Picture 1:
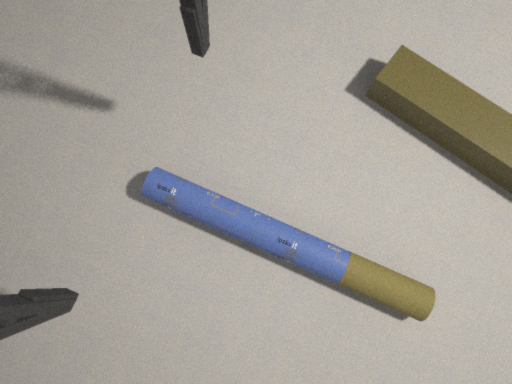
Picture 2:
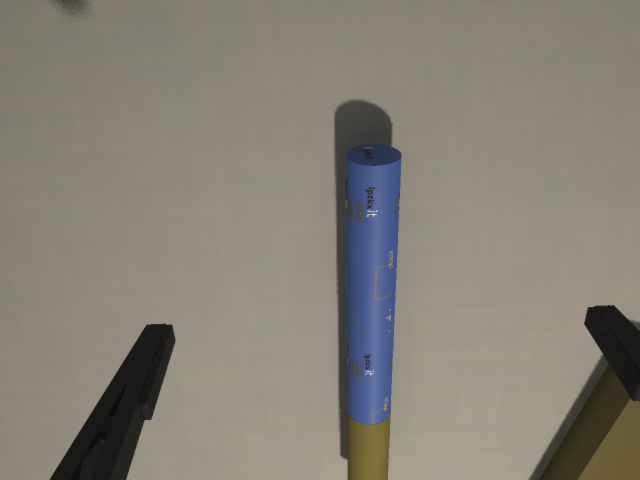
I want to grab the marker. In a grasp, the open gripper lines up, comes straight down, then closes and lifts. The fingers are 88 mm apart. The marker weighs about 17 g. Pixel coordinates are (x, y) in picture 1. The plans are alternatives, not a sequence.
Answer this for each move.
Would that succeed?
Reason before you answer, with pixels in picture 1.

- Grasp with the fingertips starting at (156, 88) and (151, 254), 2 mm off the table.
Way in: clear.
The fingers overlap it by 14 mm from their tips.
They only catch its edge, so the first finger pushes it aside.
Answer: No

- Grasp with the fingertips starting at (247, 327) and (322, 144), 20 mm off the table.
Way in: clear.
Between the pads: nothing. They close 4 mm short of it.
Answer: No
